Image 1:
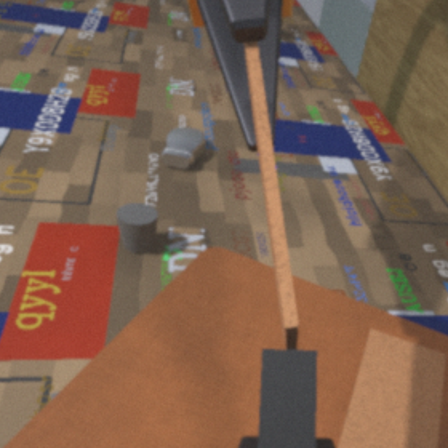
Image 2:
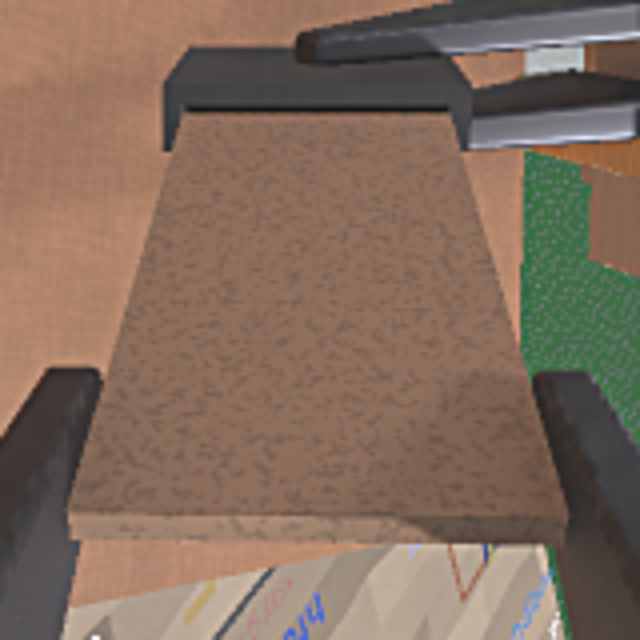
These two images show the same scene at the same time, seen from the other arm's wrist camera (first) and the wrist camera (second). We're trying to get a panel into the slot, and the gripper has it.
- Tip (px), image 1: x=291, y=346
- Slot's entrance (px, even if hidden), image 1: x=289, y=368
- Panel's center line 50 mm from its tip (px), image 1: x=268, y=183
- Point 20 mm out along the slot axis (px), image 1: x=292, y=297
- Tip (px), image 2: x=315, y=122
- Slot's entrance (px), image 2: x=315, y=117
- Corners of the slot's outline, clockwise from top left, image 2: x=184, y=106, x=448, y=106, x=447, y=129, x=185, y=128
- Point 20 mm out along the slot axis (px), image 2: x=315, y=143
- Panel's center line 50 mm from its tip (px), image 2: x=316, y=264
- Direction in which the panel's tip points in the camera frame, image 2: [0.03, -0.34, 0.94]
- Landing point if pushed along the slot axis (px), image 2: x=315, y=115
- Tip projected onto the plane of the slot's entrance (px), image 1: x=291, y=368
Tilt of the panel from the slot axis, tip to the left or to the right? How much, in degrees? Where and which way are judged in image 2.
0°
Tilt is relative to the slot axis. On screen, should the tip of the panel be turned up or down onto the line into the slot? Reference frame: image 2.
down
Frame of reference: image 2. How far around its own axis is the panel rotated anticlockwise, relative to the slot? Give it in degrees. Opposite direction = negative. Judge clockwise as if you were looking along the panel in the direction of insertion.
0
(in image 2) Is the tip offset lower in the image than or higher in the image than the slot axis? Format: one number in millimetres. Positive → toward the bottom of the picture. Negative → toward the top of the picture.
-0.3
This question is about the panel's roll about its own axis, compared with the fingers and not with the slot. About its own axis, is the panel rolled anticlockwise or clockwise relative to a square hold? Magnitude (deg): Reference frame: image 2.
0°
